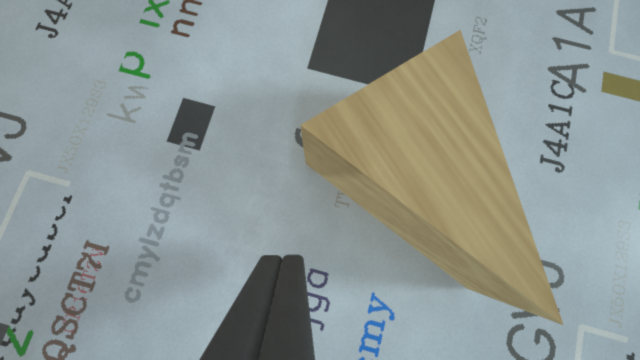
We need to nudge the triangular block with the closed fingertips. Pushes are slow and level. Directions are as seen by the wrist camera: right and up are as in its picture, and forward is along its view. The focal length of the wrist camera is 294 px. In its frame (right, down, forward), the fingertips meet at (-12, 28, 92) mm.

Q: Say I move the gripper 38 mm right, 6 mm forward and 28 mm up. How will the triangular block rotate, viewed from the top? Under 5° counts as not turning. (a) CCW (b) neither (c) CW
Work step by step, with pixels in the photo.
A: The push goes from (282, 270) to (399, 180).
In the photo, it goes mostly right.
The center of mass is at (410, 169).
The push's line passes through the center of mass.
Pushing right, through the center of mass, slides it with almost no turn.
Answer: b
